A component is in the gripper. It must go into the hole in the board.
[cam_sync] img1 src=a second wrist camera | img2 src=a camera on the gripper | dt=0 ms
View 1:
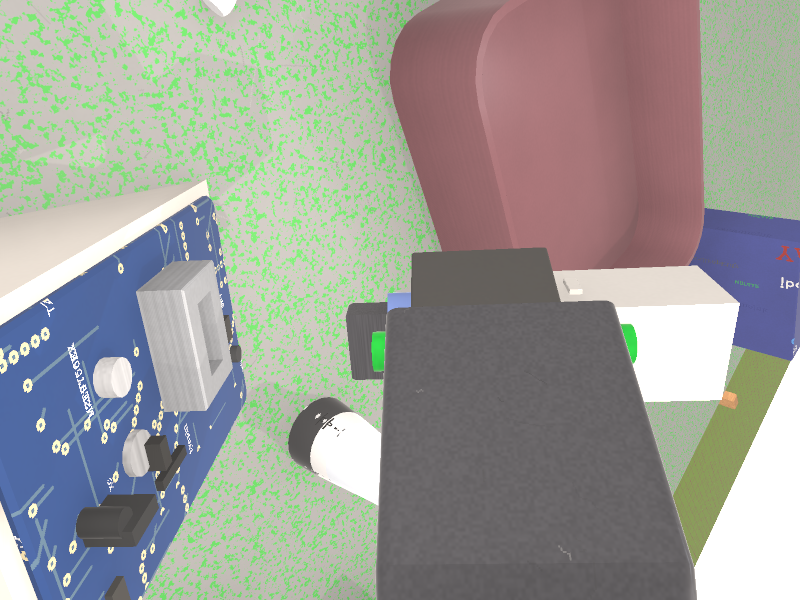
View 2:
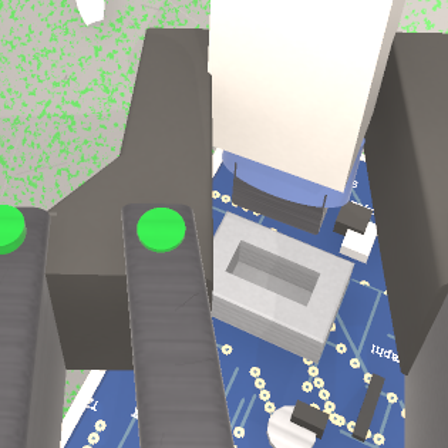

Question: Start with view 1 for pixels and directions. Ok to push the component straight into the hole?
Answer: No. Move the component 0.24 cm toward the top of the picture and 0.42 cm to the far side. Then slide it straight in.
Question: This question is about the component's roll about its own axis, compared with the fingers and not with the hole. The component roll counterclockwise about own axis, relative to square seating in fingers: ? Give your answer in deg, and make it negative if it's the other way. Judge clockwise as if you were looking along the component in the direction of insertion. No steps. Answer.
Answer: -23
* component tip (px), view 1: [350, 341]
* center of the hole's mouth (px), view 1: [211, 333]
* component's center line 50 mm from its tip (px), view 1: [630, 332]
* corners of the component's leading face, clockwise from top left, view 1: [348, 305], [354, 364], [352, 378], [345, 316]
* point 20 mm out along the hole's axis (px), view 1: [313, 329]
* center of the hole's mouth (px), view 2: [272, 272]
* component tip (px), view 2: [279, 206]
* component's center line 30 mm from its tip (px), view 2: [302, 69]
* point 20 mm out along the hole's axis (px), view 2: [283, 208]
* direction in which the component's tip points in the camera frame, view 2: [-0.01, 0.68, 0.73]
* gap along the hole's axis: 2.75 cm
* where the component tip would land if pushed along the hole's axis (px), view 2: [264, 296]
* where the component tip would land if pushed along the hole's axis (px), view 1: [202, 346]
